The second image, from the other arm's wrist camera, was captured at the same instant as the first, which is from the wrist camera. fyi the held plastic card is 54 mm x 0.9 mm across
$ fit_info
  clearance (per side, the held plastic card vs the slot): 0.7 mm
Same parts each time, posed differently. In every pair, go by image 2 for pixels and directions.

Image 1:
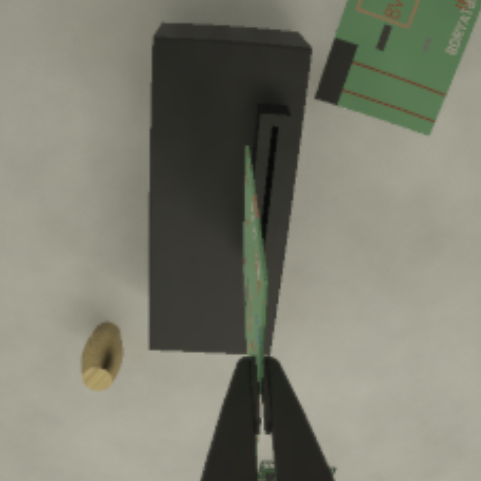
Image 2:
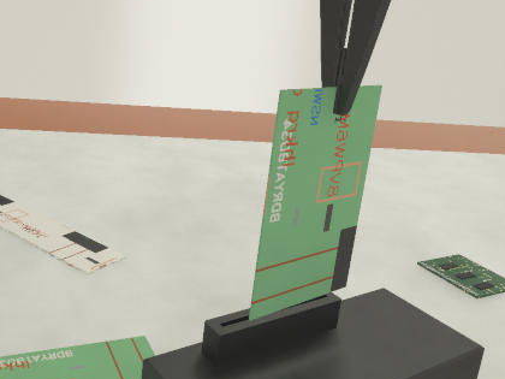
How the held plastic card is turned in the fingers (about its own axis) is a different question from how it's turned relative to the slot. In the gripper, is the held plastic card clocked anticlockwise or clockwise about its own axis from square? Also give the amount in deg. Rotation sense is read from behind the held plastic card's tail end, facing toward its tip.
0°

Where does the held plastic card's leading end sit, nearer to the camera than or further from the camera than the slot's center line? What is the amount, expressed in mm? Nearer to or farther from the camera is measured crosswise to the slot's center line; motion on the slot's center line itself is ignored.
1.7 mm nearer

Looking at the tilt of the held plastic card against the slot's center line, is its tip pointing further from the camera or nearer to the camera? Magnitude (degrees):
0°

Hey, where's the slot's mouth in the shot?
[276, 309]

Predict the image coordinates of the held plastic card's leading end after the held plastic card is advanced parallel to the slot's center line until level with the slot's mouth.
[298, 316]

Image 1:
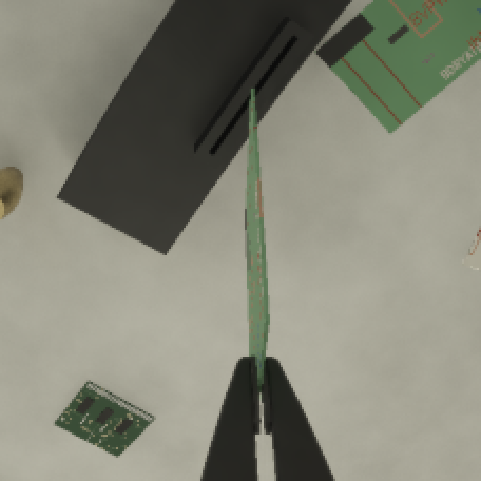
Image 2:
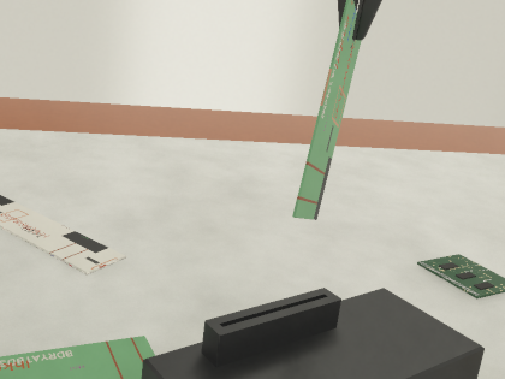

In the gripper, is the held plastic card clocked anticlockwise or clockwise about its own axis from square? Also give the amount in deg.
0°

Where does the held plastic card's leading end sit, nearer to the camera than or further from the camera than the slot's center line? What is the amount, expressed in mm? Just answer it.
12.3 mm further

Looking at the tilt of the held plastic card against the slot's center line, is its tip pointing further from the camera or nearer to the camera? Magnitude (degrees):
20° nearer

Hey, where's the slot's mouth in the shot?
[276, 309]

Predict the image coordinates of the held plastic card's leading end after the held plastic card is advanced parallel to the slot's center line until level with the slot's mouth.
[293, 297]

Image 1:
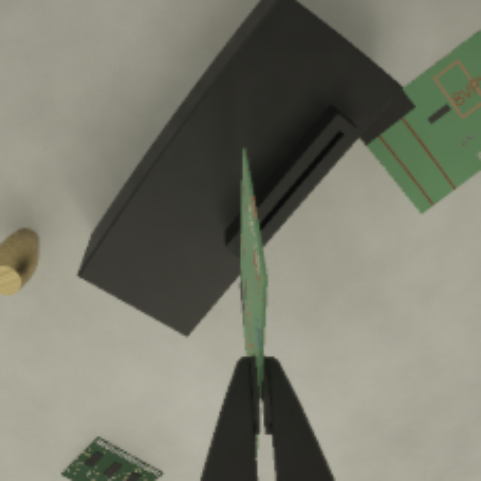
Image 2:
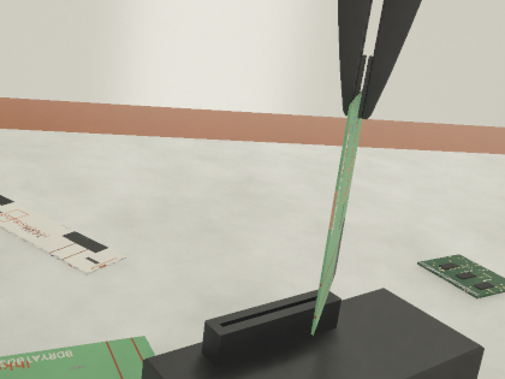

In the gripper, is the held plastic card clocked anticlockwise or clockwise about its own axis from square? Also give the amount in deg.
0°

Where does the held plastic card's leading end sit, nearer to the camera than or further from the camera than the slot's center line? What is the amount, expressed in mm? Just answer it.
8.0 mm further

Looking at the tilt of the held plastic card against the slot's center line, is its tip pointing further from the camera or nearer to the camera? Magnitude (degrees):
0°

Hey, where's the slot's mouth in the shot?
[276, 309]

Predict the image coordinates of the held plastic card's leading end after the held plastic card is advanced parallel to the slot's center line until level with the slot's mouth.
[323, 309]

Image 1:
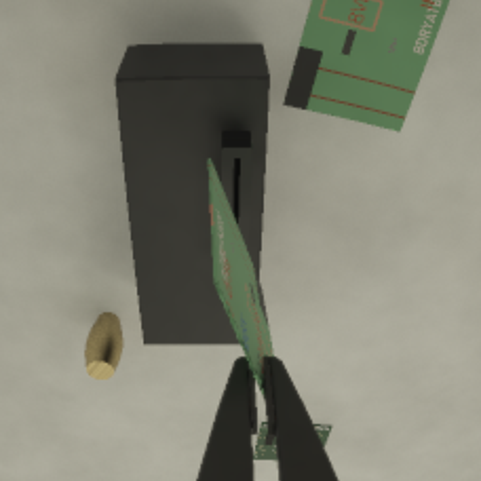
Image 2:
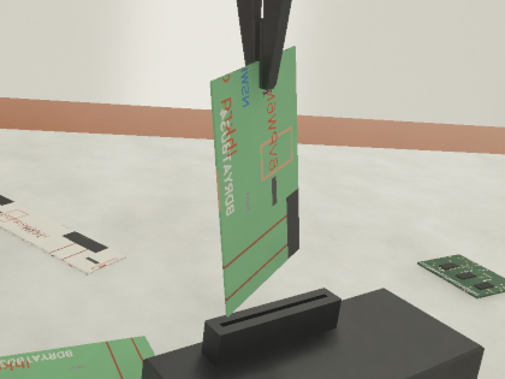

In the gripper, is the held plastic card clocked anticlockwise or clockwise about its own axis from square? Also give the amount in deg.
20° anticlockwise

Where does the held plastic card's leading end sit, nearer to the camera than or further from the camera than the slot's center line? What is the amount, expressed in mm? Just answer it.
6.0 mm nearer

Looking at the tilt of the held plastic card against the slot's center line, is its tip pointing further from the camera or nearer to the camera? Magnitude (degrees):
6° further

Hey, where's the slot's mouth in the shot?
[276, 309]

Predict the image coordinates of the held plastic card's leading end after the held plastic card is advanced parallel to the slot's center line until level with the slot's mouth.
[261, 314]
